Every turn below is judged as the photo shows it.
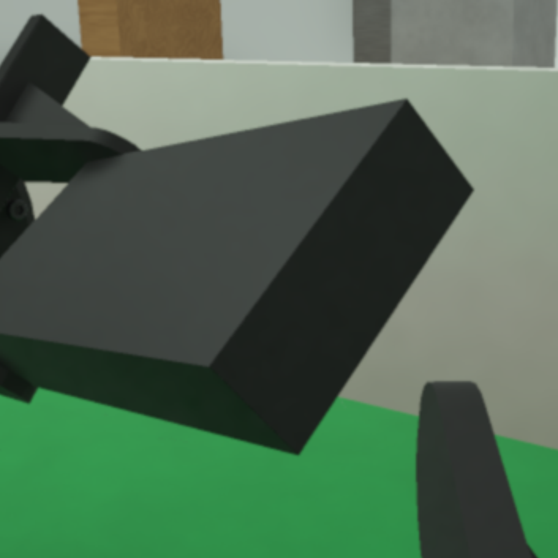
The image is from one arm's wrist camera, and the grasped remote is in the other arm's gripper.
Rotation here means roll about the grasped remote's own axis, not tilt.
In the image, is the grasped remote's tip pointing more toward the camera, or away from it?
toward
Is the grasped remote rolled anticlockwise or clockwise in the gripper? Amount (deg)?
clockwise, 12 degrees
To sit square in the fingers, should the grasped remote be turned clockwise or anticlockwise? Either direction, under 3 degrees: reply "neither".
anticlockwise
